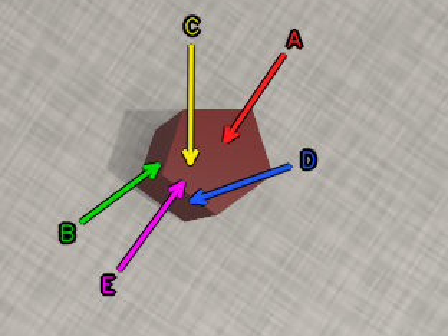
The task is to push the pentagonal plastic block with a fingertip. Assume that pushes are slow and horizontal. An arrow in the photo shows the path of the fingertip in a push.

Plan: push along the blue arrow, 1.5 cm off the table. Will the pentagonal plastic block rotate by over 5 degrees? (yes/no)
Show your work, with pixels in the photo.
The push goes from (289, 166) to (192, 200).
In the photo, it goes mostly left.
The center of mass is at (199, 164).
The push's line passes below the center of mass.
Pushing left, below the center of mass, turns it clockwise.
Answer: yes
